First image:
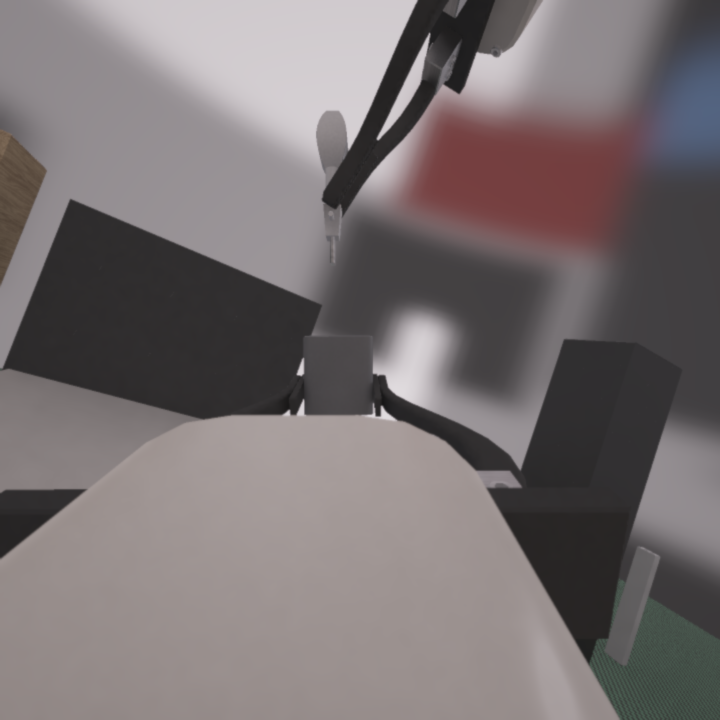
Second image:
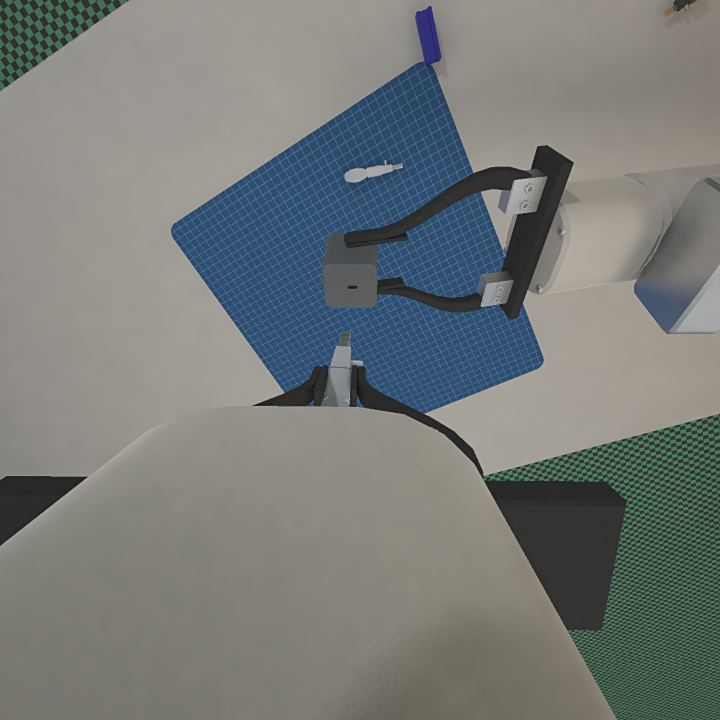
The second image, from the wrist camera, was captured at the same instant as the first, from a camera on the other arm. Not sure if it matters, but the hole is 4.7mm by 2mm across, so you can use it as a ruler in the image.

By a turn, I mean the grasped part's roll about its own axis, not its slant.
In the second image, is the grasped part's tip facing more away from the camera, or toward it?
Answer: away
